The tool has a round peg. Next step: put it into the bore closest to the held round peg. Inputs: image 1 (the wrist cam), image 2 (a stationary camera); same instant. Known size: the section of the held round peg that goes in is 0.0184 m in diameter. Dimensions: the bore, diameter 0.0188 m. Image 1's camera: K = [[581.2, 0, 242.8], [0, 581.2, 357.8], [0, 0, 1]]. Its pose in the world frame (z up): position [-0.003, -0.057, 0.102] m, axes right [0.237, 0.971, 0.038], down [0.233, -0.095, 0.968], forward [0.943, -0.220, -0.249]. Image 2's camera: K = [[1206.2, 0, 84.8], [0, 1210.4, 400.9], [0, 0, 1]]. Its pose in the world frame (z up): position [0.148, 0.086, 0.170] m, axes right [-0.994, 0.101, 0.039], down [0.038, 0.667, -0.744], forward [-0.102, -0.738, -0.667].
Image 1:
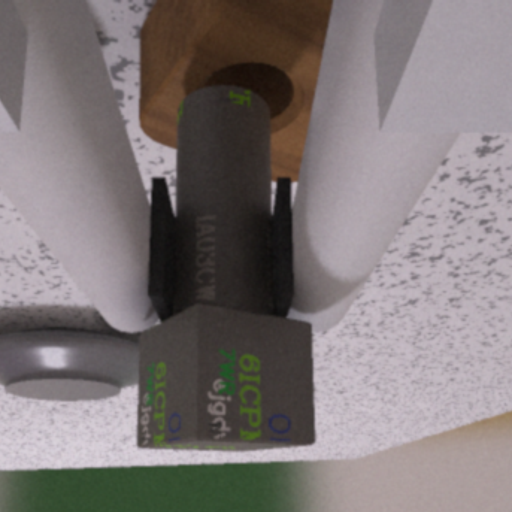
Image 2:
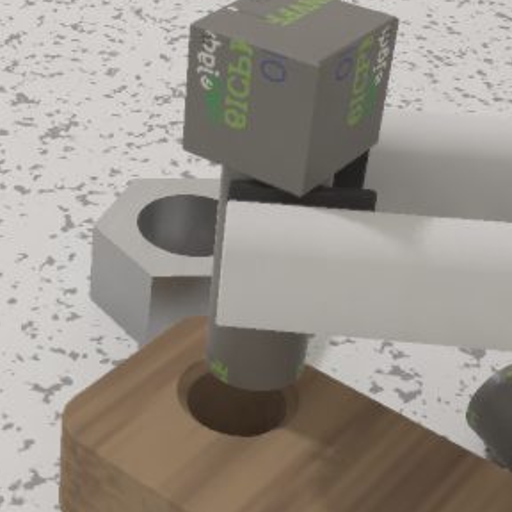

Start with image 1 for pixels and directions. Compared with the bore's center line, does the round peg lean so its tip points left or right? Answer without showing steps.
Right
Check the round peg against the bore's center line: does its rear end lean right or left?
Left
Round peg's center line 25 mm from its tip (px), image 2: [268, 244]
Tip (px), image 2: [254, 359]
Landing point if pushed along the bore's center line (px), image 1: [223, 96]
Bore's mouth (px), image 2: [237, 394]
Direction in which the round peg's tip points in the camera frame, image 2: [-0.01, 0.77, 0.64]
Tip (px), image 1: [223, 116]
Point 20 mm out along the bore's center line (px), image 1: [252, 191]
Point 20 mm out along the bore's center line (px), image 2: [252, 308]
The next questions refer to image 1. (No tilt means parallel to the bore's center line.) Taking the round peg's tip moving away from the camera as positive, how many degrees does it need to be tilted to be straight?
2°
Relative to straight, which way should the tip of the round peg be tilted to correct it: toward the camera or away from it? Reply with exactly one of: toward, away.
away
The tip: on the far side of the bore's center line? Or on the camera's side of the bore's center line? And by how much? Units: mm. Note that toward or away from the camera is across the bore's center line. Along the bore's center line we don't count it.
2.4 mm to the camera's side
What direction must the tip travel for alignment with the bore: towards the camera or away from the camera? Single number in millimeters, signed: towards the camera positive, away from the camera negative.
-2.4
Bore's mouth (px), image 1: [248, 103]
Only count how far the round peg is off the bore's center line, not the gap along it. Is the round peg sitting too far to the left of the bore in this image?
Yes
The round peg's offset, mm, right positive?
-5.0 mm
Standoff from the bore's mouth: 4.5 mm
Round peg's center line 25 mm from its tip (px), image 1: [223, 234]
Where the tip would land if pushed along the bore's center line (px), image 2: [251, 378]
